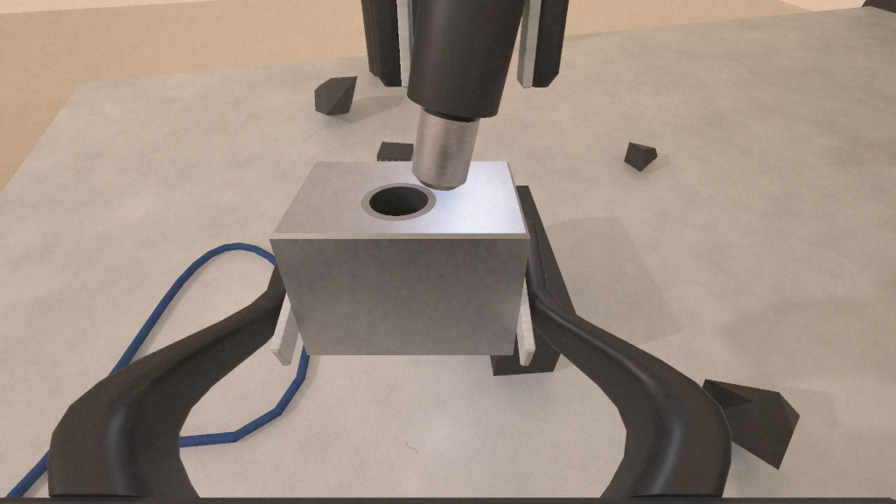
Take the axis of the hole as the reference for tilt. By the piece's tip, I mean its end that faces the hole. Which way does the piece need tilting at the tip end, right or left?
Right

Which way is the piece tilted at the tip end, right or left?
Left

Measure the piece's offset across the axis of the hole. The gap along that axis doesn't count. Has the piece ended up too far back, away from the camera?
Yes

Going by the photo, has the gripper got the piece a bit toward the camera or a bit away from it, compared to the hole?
A bit away from the camera, 4.2 mm.

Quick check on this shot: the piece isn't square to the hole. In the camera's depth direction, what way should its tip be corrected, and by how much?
Away from the camera, 2°

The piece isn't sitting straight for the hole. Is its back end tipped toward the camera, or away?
Away

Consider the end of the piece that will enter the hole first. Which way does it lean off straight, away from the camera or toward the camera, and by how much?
Toward the camera, 2°

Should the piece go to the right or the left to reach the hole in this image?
The left

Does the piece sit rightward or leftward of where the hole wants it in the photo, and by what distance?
Rightward, 7.0 mm
